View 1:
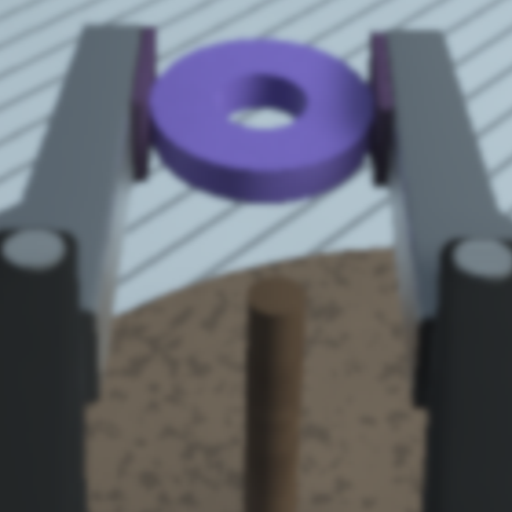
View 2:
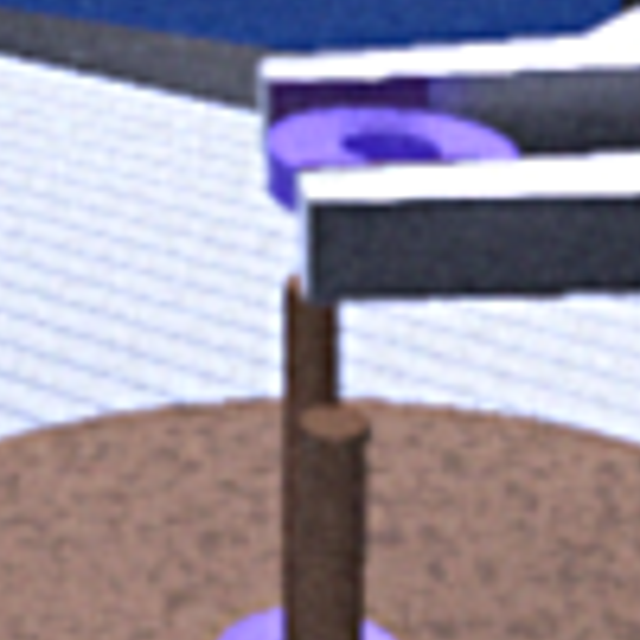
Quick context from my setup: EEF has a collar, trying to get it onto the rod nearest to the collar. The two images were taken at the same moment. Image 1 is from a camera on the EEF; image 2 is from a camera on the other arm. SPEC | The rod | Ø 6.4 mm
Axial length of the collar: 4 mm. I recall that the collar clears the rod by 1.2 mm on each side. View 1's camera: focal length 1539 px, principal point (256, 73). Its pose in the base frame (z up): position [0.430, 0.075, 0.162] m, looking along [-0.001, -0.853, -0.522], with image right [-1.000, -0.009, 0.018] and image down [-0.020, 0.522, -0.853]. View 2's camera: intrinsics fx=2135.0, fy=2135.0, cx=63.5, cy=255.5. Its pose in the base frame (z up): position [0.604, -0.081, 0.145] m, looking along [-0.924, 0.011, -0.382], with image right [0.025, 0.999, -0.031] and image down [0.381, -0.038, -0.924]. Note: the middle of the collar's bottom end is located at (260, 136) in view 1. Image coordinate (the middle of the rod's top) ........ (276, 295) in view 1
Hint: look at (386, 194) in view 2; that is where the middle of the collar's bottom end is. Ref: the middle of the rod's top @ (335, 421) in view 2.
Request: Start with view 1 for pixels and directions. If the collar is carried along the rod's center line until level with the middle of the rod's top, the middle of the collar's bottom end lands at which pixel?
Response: (256, 318)

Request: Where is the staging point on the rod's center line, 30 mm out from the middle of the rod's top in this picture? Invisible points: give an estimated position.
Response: (284, 56)

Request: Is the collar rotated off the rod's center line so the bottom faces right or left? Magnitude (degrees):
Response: Left, 1°

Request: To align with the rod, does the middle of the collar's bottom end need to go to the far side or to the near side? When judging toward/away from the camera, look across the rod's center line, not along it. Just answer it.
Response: Far side

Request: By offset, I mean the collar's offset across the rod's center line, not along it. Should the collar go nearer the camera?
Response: No

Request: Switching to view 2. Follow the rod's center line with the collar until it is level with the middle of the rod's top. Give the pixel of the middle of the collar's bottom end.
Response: (380, 430)

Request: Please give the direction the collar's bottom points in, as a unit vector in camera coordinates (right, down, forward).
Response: [-0.03, 0.93, 0.37]

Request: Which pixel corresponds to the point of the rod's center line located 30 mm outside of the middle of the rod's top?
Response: (341, 114)

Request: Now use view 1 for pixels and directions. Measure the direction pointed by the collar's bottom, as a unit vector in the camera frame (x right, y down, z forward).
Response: [-0.03, 0.82, 0.57]
